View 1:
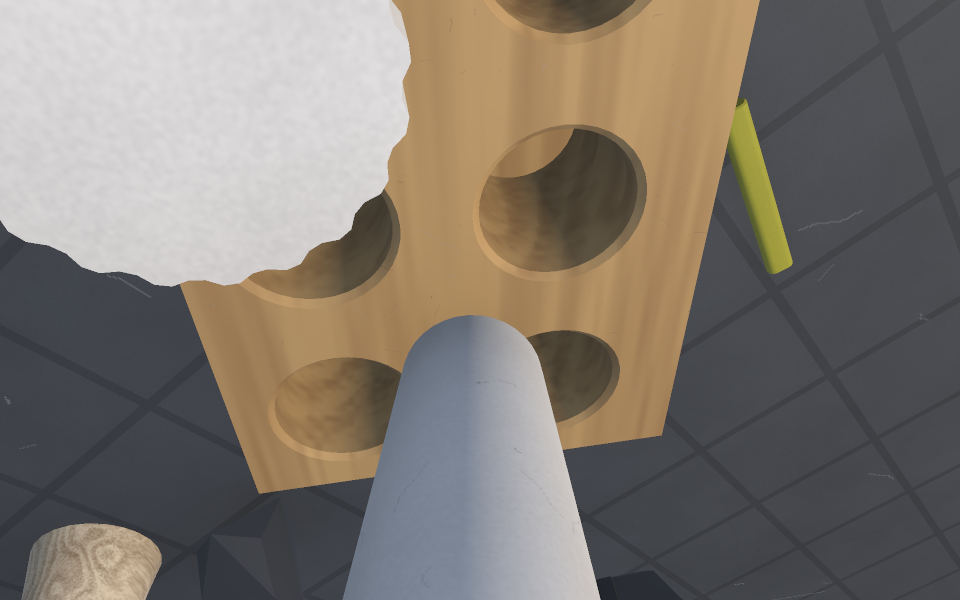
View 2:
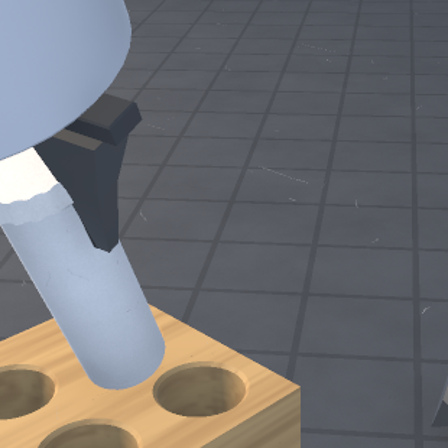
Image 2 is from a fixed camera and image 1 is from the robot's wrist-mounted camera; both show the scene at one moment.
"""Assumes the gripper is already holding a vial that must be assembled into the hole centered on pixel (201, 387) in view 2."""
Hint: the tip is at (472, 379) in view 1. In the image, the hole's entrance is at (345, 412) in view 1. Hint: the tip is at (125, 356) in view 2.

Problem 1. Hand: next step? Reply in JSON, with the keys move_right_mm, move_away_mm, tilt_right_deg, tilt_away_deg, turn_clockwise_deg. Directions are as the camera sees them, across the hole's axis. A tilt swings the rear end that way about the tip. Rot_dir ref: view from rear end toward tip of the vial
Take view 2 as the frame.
{"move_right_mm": 24.6, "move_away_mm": -16.0, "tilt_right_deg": 12, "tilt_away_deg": 19, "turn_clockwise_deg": 0}

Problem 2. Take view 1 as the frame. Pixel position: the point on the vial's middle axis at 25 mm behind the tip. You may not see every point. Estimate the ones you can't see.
(472, 439)

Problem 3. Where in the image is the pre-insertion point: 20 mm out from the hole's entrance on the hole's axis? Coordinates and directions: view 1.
(345, 489)

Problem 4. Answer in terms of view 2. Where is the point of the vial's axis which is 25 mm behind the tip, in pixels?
(102, 311)

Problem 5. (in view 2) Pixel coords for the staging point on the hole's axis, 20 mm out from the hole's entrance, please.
(197, 337)

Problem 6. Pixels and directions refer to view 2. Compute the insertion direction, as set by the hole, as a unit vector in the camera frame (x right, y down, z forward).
[0.02, 0.87, 0.49]

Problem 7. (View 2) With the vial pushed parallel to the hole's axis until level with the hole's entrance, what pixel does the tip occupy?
(126, 368)

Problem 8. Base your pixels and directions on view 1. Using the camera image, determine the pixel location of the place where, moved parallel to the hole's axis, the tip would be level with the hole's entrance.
(468, 362)

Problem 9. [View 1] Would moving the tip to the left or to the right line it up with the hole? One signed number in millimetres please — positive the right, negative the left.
-27.3
